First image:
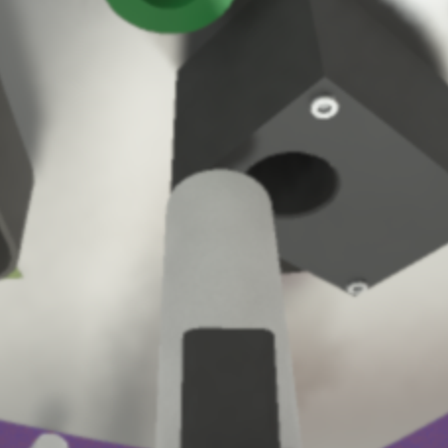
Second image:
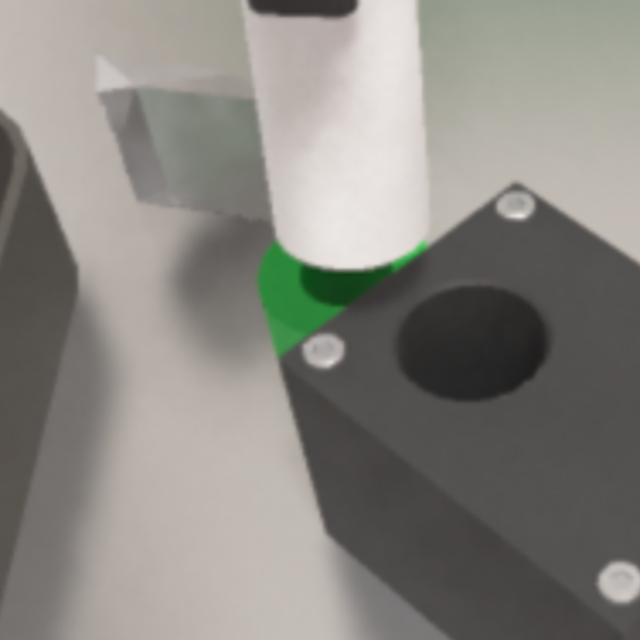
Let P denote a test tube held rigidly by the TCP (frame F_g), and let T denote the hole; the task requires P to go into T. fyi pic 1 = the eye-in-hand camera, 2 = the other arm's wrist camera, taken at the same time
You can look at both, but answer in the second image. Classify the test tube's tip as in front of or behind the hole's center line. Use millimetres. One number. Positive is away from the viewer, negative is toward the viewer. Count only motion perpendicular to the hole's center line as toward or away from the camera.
13.5

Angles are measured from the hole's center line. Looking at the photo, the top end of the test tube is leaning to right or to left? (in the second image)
right

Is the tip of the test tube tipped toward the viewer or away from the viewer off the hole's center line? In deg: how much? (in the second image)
11.1° toward

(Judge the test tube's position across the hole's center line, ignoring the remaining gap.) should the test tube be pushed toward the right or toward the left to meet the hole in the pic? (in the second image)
toward the right

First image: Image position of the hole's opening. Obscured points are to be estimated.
(289, 187)

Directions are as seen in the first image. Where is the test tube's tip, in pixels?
(218, 210)

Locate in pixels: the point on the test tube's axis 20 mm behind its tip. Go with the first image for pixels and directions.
(221, 269)

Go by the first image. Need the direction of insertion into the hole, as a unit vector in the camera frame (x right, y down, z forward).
[0.00, -0.77, 0.63]

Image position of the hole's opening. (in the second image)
(472, 338)

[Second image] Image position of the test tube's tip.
(354, 228)

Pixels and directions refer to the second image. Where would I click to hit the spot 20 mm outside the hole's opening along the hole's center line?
(463, 256)

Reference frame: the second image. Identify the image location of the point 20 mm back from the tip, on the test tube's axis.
(342, 120)

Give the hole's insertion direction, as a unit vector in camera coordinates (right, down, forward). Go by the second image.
[-0.03, 0.62, 0.79]

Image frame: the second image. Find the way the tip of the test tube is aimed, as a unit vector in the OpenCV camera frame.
[-0.05, 0.76, 0.65]

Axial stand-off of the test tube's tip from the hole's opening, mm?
15.5 mm

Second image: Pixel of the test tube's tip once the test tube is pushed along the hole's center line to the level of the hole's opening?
(366, 292)

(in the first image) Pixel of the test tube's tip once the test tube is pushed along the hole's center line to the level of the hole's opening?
(217, 161)

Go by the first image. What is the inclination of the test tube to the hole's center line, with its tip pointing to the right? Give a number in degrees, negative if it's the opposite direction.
-1.9
